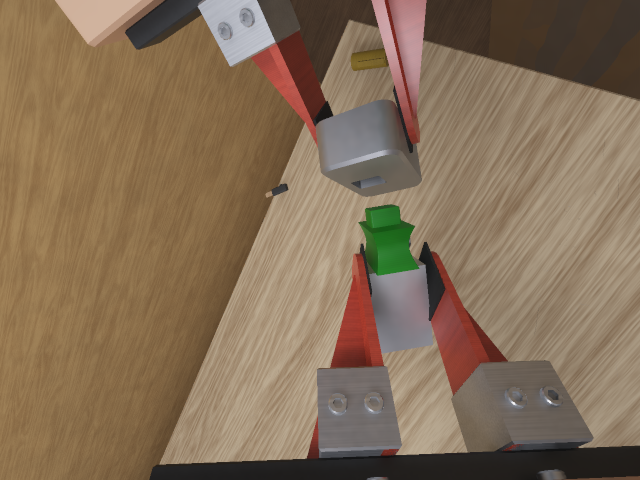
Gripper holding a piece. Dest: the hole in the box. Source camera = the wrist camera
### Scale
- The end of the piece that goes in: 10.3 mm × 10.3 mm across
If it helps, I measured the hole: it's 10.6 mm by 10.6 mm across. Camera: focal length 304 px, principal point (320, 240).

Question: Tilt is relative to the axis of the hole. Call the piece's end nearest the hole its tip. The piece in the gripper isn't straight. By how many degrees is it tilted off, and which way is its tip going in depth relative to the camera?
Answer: 18°, tip toward the camera
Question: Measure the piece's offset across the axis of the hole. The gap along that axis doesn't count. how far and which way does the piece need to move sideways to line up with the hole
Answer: 3.1 mm left
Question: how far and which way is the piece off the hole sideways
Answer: 3.1 mm right
